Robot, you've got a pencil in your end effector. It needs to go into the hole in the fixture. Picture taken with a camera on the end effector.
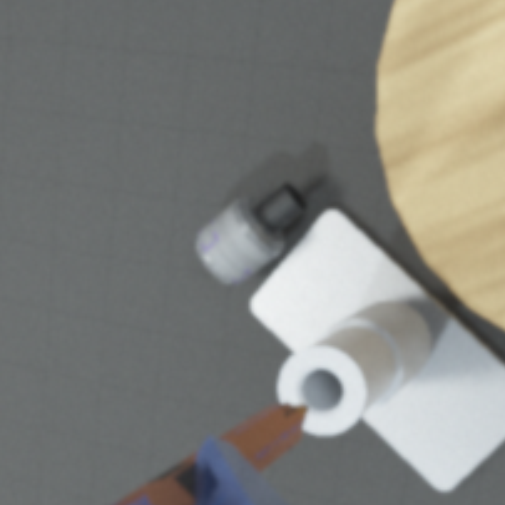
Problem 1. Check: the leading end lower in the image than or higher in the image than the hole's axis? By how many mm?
Higher, 3.2 mm

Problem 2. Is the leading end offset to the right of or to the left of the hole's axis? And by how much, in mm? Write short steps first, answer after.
Leading end at (307, 407), hole at (321, 390)
Gap along the axis ≈ 28.6 mm
Pushed straight in, it lands at (343, 380)
Its miss has a component of 21.8 px right
Scale that way ≈ 3.93 px/mm
Offset = 21.8 / 3.93 = 5.5 mm
=> Right, 5.5 mm

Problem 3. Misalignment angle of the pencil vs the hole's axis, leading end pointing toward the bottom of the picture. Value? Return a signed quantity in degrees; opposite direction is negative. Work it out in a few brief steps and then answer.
Leading end at (307, 407)
50 mm back along its center line: (221, 467)
If it were straight, that would be at (219, 471)
The difference has a component of 3.9 px toward the top of the picture
At about 5.34 px/mm, that's 3.9 / 5.34 = 0.7 mm
Its back end leans asin(0.7 / 50) = 1° that way, so its leading end points toward the bottom of the picture
=> 1
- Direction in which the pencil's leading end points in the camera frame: [0.39, -0.22, 0.89]
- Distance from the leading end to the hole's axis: 6.4 mm
